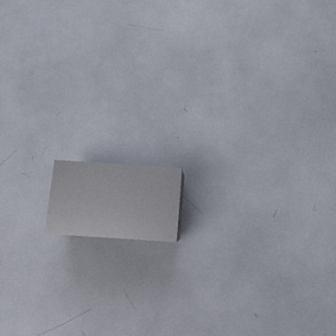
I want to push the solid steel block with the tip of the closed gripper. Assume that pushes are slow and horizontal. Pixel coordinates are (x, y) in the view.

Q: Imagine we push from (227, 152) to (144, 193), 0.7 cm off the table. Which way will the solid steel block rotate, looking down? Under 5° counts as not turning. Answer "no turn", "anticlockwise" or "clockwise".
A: no turn
